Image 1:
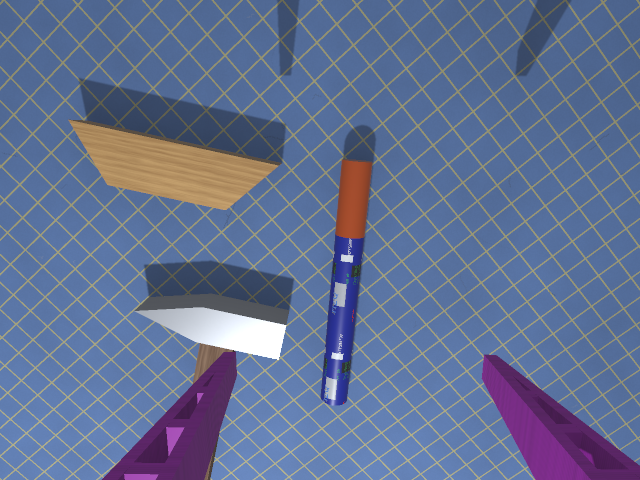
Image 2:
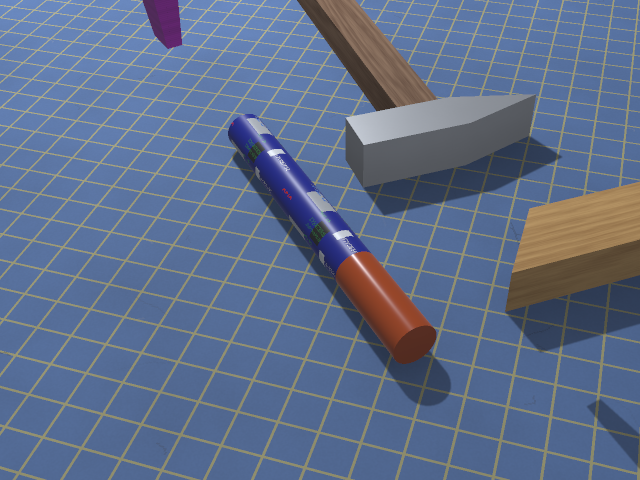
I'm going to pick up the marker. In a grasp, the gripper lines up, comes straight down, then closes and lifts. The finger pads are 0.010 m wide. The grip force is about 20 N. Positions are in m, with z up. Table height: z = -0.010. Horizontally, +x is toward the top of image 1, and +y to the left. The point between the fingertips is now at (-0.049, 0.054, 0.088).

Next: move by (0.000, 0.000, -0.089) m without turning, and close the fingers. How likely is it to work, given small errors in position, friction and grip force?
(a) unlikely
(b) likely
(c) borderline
c
